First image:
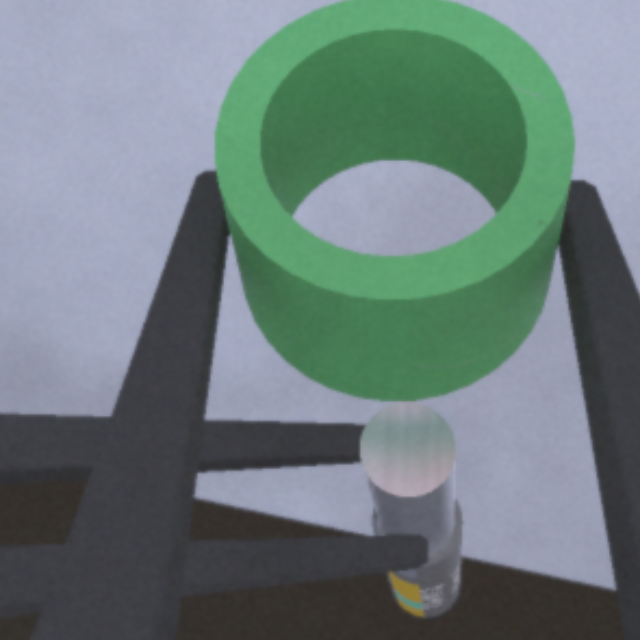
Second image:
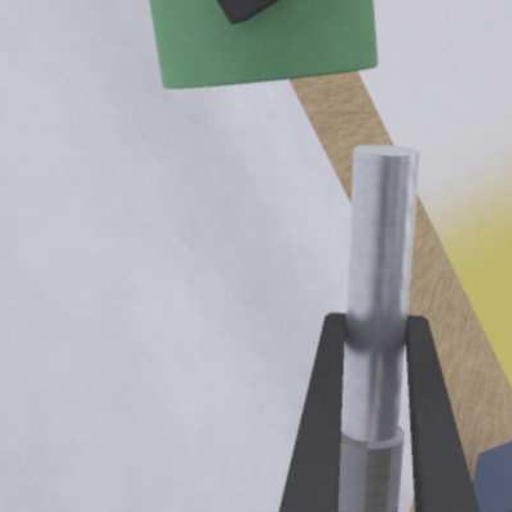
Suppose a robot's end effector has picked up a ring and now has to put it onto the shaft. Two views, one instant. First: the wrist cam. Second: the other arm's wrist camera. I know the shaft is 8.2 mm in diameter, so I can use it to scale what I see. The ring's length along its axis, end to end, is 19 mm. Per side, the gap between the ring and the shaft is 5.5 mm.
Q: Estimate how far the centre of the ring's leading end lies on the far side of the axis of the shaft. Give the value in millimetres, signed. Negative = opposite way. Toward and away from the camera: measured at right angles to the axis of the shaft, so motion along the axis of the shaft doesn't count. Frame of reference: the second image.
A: 0
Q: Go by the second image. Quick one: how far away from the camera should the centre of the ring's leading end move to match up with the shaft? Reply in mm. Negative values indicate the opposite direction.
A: 0
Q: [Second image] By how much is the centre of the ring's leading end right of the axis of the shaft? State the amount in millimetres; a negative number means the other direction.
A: -15
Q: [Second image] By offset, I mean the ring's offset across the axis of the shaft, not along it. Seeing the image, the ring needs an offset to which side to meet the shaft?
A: The right
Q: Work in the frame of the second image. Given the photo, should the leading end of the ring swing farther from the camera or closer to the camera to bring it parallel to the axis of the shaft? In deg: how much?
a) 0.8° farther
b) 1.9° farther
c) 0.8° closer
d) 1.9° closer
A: b
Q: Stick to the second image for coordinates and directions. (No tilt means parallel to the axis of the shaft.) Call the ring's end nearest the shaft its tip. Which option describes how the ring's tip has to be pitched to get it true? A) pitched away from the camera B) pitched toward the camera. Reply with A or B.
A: A
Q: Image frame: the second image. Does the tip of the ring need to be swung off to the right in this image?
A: No.
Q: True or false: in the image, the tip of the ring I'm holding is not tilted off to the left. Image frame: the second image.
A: True
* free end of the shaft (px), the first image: (407,448)
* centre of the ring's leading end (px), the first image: (394,258)
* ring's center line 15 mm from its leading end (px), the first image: (392,167)
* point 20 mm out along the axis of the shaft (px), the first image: (400,393)
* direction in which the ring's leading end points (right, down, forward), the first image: [0.09, 0.48, 0.87]
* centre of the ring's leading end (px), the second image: (271,77)
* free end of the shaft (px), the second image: (386,150)
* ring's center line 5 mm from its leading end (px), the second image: (266,33)
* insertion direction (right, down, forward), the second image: [-0.04, 0.93, 0.37]
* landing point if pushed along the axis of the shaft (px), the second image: (270,145)
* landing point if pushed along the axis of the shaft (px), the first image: (397,287)
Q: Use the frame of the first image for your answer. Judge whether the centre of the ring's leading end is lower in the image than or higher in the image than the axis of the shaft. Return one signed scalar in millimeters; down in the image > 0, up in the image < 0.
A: -15
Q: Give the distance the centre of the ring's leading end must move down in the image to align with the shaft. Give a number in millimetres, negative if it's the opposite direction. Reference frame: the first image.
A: 15
